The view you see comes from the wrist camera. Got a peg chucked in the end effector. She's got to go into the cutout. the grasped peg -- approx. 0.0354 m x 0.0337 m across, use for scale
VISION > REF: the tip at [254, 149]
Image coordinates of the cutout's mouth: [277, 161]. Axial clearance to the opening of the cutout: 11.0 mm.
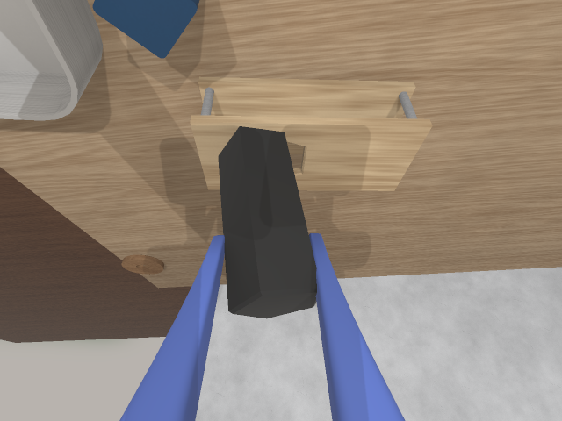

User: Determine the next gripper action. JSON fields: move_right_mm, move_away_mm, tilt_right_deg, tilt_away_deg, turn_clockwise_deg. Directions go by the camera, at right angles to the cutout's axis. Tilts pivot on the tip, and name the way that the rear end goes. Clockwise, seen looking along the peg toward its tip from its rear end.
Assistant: {"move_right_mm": 12.2, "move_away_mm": 20.1, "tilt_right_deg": -8, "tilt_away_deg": -1, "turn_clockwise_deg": 2}
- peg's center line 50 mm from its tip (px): [268, 236]
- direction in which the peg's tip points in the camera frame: [-0.16, -0.84, 0.52]
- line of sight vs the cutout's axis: 48°
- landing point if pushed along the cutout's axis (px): [255, 134]
